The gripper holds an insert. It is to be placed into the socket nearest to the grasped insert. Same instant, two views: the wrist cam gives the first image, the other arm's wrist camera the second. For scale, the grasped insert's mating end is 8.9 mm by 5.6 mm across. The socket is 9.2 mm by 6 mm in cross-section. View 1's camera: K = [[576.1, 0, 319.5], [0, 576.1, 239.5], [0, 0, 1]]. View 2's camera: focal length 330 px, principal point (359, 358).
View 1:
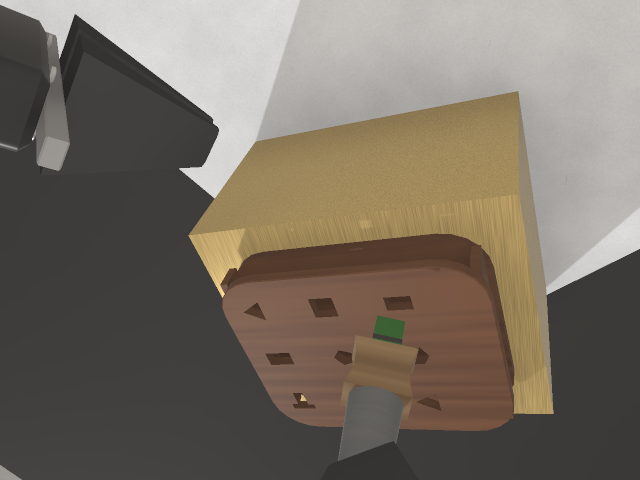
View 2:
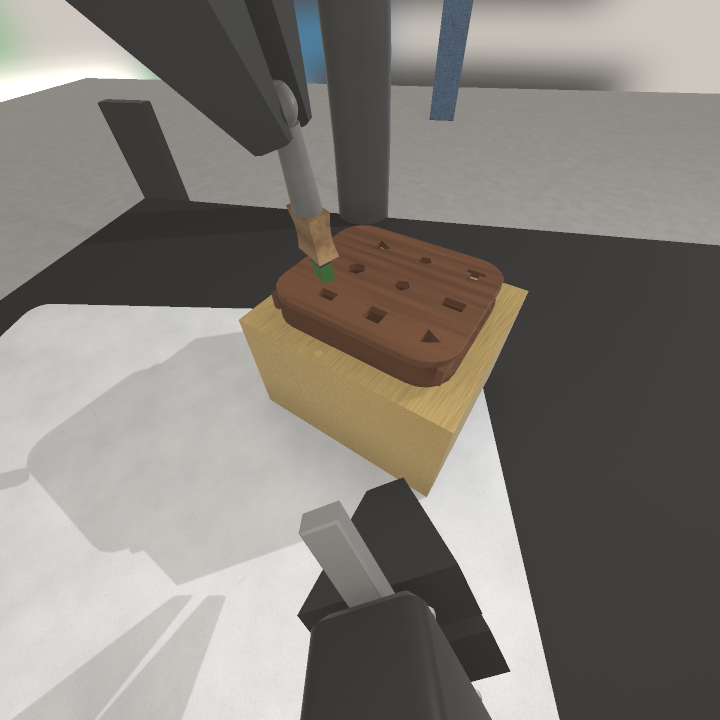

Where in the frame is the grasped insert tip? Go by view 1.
(389, 324)
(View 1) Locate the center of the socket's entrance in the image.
(398, 303)
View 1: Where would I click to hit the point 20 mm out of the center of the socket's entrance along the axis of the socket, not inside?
(388, 348)
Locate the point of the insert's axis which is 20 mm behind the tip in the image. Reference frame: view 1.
(381, 369)
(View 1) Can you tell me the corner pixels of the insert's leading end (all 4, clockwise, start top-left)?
(378, 315), (404, 321), (401, 333), (375, 328)
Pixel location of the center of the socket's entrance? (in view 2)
(327, 294)
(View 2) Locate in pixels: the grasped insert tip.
(324, 277)
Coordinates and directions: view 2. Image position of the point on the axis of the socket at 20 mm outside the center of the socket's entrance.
(323, 257)
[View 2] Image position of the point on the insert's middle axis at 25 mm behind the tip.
(311, 226)
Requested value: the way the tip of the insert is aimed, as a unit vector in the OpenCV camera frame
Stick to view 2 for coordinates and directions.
[0.13, 0.62, 0.78]
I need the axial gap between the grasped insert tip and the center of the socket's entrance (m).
0.0109 m
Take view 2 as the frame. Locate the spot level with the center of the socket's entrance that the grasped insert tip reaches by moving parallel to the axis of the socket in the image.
(327, 296)
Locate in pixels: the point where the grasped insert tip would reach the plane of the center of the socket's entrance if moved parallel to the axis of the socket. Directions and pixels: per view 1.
(395, 301)
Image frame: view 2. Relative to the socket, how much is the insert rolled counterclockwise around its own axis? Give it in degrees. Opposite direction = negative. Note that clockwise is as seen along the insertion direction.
-22
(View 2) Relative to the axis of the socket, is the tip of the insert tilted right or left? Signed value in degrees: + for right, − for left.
7
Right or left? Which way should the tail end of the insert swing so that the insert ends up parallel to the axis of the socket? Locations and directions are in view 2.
Right
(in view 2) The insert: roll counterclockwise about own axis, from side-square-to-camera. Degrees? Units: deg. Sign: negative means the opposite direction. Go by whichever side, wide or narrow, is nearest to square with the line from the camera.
22
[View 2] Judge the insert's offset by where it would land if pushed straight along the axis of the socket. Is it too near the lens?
Yes
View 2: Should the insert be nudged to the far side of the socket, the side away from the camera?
Yes
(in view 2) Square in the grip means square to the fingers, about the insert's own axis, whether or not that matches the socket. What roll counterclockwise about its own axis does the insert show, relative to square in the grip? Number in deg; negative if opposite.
-32
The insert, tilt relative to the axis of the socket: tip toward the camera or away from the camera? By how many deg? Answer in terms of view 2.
Away, 1°
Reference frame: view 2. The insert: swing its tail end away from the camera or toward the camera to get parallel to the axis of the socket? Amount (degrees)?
Away, 1°
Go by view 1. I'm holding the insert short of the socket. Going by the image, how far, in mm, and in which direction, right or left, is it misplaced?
1.2 mm, left
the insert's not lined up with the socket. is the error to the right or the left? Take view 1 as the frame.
to the left
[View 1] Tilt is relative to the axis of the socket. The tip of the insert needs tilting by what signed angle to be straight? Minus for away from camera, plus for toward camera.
+7°
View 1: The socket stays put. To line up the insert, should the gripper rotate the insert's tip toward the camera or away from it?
Rotate the tip 7° toward the camera.
